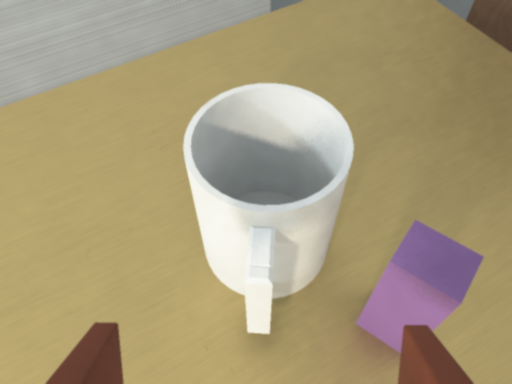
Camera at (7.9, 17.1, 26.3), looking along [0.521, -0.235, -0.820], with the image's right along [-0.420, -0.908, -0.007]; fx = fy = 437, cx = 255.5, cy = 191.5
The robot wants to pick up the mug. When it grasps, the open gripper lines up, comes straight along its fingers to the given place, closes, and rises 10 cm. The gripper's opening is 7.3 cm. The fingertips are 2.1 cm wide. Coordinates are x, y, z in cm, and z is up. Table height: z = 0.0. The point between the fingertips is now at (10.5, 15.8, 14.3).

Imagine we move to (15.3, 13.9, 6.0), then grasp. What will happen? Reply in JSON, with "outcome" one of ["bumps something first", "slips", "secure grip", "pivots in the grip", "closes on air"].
{"outcome": "secure grip"}
